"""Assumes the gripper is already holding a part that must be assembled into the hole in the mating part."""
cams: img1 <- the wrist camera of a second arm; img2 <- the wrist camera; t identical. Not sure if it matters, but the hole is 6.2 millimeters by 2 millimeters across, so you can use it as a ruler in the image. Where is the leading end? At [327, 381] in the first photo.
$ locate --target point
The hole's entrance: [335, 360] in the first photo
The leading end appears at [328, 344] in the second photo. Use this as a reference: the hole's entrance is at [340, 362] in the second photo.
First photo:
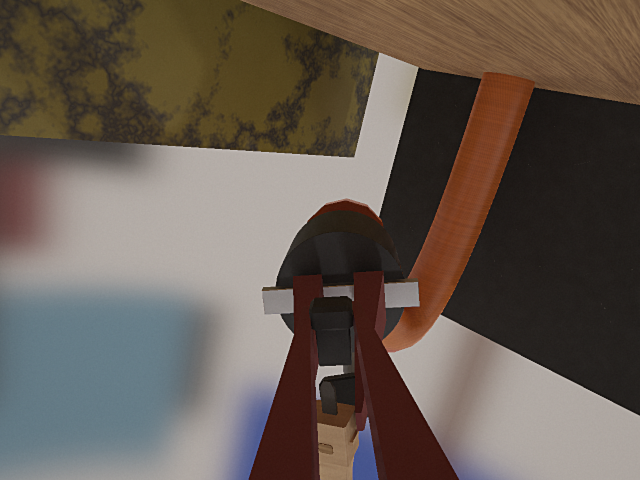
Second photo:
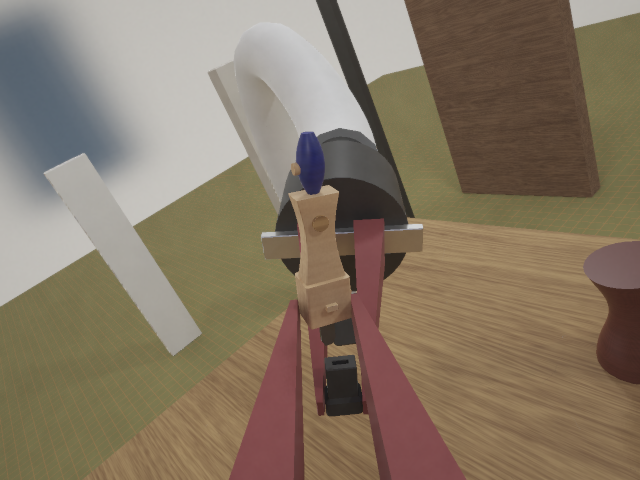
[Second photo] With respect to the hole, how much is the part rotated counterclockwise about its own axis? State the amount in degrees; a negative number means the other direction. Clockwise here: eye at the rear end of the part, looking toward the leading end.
+18.6

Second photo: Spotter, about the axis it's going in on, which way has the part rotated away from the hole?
Counterclockwise

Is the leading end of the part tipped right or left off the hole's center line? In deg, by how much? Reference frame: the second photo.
0.0 deg

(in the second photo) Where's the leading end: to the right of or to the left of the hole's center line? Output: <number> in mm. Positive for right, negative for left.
-3.8

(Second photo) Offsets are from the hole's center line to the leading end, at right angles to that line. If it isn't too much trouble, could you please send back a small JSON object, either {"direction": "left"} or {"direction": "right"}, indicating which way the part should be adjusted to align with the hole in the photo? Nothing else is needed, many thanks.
{"direction": "right"}

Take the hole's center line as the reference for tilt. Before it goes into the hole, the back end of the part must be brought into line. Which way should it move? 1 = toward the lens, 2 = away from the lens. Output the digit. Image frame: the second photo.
1

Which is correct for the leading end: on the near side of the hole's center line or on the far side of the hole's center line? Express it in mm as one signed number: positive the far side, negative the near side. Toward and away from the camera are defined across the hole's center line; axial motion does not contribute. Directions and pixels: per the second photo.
+3.1

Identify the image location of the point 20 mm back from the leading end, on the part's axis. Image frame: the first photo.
[331, 427]

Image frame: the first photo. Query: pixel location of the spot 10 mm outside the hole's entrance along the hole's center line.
[338, 383]

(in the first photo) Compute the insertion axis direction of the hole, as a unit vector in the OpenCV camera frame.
[-0.09, -0.95, -0.31]

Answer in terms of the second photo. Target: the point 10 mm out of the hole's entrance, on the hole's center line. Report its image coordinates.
[338, 341]

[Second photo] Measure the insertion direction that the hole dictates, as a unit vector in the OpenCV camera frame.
[0.09, 0.89, 0.44]

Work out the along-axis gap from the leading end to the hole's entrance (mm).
6.6

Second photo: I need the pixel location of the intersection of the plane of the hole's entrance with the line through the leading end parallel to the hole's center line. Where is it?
[330, 357]

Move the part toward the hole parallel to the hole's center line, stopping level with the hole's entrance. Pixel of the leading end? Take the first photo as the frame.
[325, 365]
